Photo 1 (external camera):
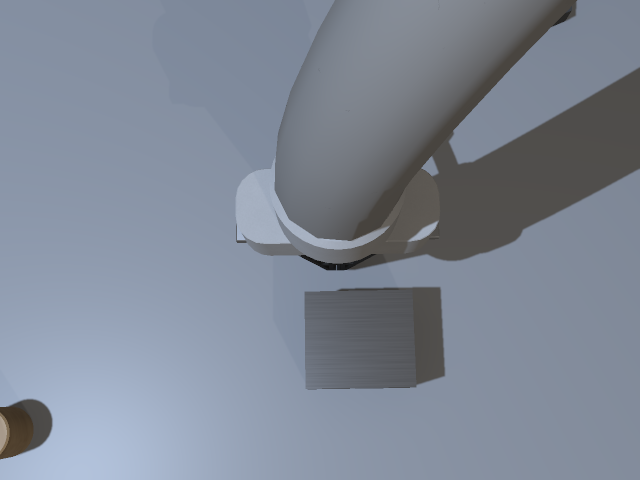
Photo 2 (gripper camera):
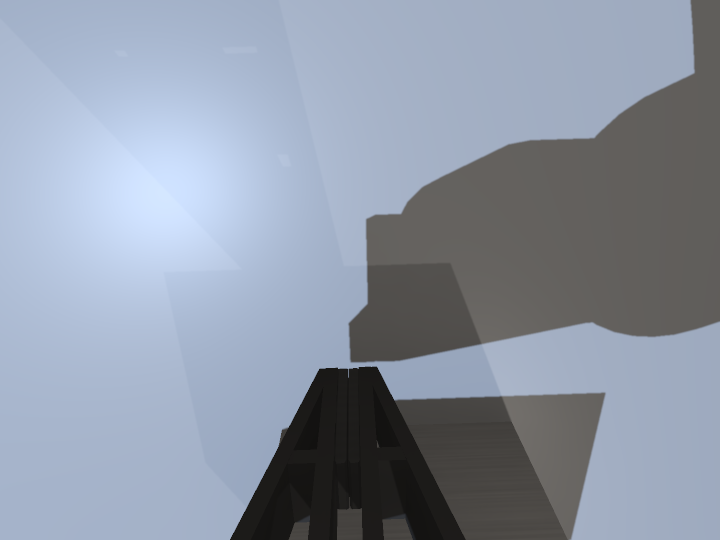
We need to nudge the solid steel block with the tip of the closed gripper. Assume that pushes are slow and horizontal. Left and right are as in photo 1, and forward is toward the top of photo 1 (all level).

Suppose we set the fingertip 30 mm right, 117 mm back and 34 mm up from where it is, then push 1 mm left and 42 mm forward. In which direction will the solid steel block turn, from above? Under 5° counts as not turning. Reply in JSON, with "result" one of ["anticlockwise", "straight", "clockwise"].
{"result": "anticlockwise"}
